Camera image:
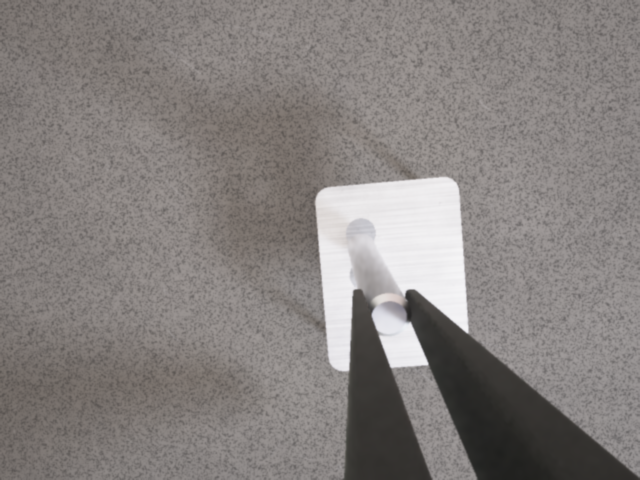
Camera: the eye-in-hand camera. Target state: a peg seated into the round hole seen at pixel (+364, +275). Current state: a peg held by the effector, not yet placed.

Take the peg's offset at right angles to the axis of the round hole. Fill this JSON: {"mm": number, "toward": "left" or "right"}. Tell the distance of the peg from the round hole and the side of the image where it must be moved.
{"mm": 2.3, "toward": "right"}
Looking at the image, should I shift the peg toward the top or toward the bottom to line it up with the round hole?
Shift it toward the bottom of the image.
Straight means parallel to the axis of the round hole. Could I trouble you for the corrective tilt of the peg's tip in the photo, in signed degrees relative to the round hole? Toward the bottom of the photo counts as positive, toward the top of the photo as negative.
+9.0°
